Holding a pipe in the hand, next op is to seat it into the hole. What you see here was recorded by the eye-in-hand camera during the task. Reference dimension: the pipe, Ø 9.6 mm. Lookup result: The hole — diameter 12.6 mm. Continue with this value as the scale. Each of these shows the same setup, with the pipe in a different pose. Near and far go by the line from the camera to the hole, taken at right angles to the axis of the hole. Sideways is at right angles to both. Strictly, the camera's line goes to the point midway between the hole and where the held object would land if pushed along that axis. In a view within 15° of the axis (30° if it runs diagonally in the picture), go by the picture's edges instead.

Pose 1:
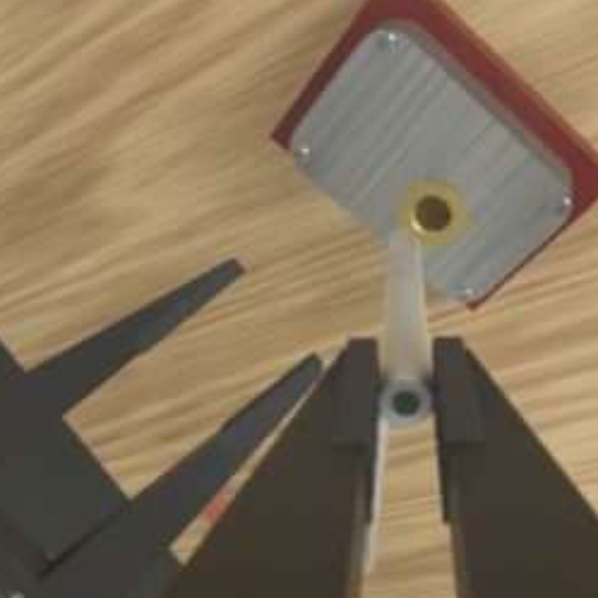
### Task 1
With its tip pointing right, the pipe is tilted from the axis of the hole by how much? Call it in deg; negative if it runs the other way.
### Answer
-6
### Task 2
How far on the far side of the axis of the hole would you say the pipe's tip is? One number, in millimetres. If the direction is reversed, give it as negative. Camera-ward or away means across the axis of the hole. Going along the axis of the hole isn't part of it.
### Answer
5.7
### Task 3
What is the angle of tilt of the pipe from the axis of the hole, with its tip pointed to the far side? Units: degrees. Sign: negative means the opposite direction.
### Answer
16
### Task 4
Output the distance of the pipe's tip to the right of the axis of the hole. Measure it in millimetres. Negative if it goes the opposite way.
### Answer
-4.4
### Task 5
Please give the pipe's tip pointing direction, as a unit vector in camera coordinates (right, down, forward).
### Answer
[0.00, -0.37, 0.93]
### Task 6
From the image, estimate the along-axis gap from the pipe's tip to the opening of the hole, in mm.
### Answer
14.8

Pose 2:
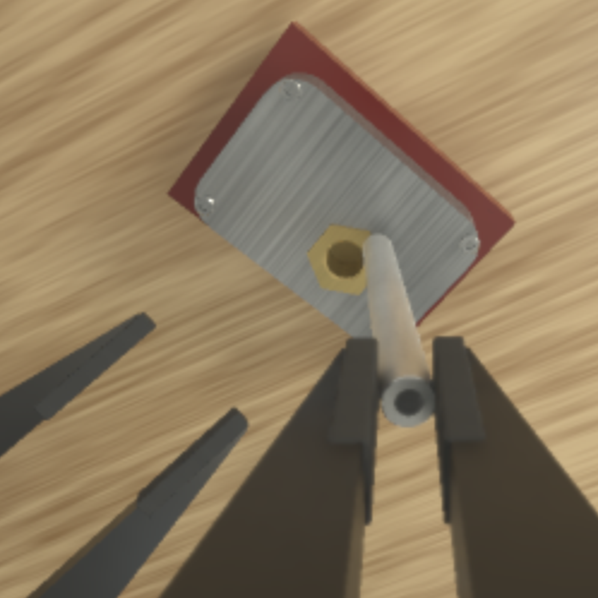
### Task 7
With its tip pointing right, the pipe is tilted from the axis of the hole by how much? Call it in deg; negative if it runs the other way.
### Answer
-3
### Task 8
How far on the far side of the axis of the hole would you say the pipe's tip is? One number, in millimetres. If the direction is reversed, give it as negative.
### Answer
-8.1
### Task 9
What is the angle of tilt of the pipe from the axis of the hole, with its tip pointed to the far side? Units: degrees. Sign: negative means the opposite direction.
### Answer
6
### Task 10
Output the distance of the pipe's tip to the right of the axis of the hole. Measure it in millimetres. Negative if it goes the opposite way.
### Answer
9.8
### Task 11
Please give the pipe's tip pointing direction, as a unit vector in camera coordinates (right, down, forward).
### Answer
[-0.08, -0.36, 0.93]
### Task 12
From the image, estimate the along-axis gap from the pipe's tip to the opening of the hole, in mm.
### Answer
6.9

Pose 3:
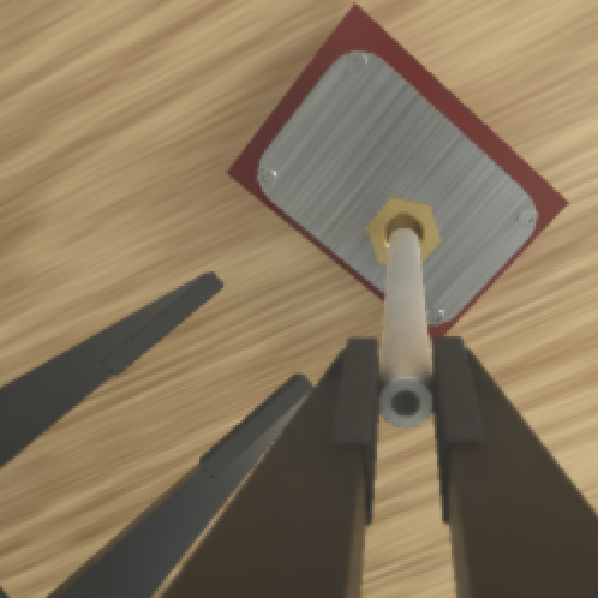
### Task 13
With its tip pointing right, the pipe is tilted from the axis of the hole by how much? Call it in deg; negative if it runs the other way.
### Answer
0
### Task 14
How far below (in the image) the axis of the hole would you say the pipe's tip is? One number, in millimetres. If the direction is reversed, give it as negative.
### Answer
0.0
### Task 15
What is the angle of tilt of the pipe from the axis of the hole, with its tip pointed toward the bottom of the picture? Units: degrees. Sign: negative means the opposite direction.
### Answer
0
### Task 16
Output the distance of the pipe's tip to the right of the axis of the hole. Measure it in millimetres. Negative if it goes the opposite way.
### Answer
0.0
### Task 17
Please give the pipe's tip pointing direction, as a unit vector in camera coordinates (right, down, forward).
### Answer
[0.00, -0.37, 0.93]
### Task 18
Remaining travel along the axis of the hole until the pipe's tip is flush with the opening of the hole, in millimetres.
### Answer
Unclear when looking along the axis: about 1 to 27 mm. A side view would help.

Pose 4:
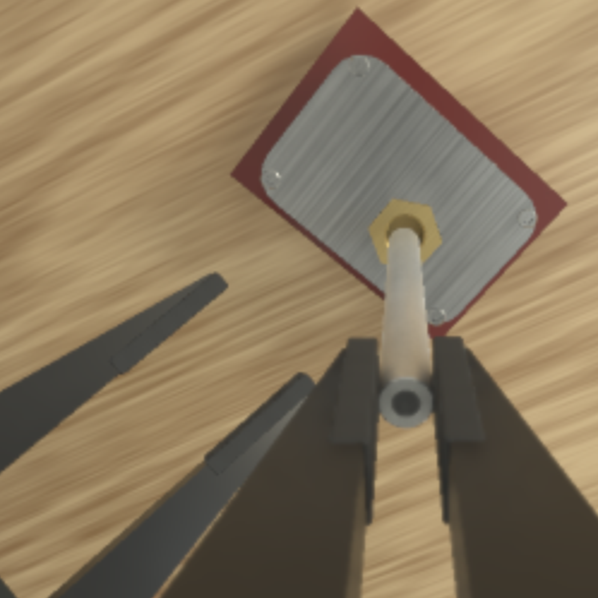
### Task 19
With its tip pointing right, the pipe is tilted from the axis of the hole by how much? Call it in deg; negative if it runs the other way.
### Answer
0
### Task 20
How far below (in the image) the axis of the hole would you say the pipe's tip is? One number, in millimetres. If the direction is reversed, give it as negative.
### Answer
-1.1
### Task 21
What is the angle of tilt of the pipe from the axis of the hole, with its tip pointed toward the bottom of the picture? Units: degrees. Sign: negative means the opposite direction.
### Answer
0
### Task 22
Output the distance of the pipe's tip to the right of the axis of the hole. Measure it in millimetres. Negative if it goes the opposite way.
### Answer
-0.5
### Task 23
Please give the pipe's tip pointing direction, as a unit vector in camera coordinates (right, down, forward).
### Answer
[0.00, -0.37, 0.93]
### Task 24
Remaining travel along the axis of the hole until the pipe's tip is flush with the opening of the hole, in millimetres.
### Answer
Unclear when looking along the axis: about 4 to 30 mm. A side view would help.

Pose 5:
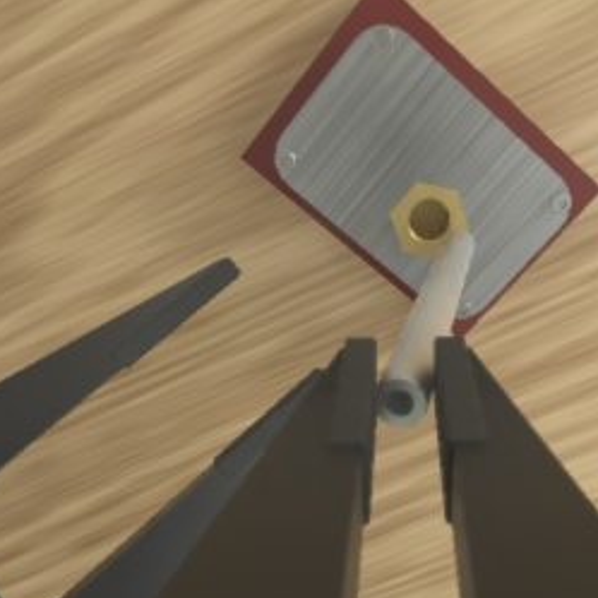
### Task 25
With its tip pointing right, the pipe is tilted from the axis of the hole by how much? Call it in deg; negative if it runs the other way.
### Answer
9
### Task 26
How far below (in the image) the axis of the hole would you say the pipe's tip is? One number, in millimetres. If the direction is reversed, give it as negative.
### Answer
7.0
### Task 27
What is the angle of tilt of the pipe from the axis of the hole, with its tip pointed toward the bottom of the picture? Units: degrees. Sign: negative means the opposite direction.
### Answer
-1
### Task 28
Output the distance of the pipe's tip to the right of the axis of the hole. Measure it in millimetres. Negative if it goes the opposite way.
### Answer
9.3
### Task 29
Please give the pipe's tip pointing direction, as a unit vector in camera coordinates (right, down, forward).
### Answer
[0.15, -0.37, 0.92]
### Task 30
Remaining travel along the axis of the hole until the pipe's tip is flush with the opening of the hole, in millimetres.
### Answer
Unclear when looking along the axis: about 0 to 15 mm. A side view would help.

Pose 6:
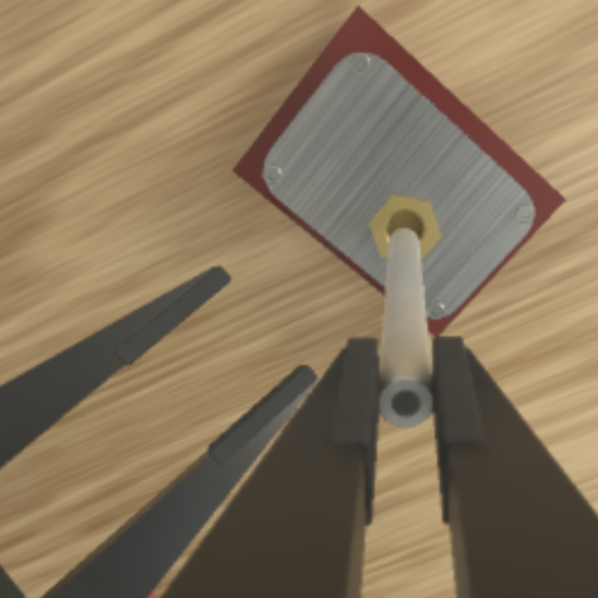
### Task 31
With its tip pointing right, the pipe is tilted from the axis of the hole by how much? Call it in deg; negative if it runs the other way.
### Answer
0
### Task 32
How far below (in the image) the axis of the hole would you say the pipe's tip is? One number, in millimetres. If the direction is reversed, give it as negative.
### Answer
-0.2
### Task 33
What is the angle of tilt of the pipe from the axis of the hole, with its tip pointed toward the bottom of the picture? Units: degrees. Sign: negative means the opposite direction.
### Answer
0
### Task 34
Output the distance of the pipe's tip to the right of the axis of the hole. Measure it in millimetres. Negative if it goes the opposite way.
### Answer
-0.5
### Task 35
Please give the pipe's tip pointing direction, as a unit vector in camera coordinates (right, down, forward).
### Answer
[0.00, -0.37, 0.93]
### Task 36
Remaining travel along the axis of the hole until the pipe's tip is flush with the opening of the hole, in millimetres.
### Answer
Unclear when looking along the axis: about 8 to 35 mm. A side view would help.
